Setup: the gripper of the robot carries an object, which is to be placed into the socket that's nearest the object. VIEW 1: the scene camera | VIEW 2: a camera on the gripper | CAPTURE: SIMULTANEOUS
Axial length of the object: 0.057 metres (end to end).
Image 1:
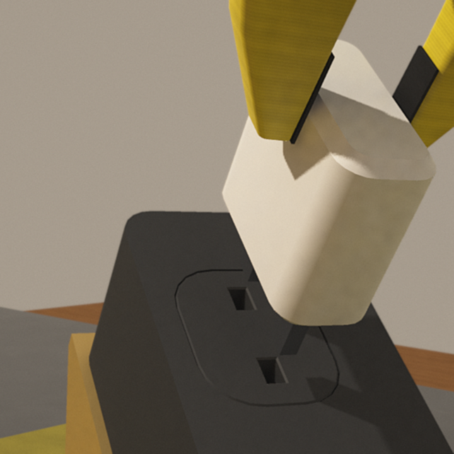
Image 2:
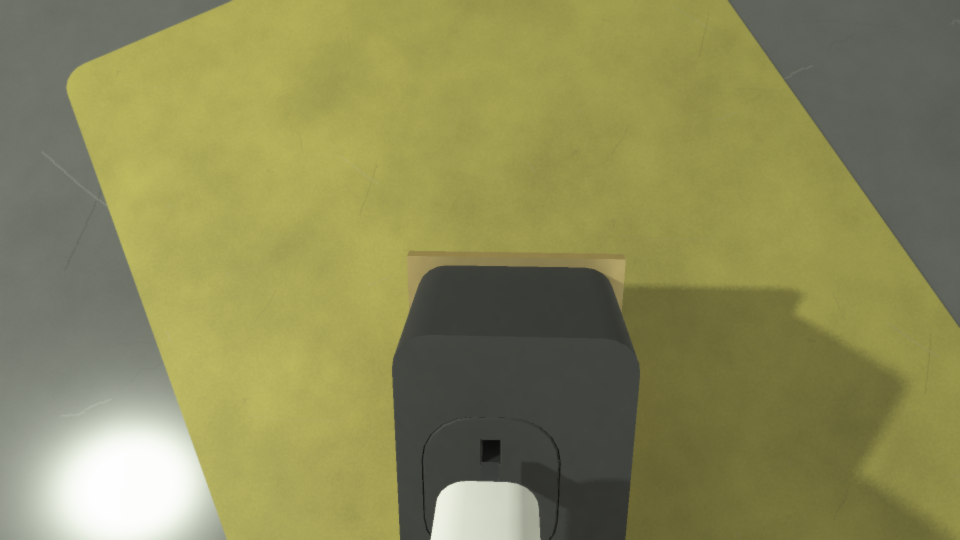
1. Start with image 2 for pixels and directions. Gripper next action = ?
It's lined up and straight, so guide it straight in.
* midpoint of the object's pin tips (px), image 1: (266, 308)
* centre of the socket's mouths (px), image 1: (256, 333)
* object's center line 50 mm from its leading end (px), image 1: (342, 123)
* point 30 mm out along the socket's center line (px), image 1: (297, 232)
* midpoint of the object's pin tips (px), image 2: (489, 511)
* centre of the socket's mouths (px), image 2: (490, 491)
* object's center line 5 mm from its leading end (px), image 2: (488, 526)
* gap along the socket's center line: 7.7 mm
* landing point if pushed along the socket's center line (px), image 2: (490, 490)
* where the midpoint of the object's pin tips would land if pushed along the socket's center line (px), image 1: (256, 332)
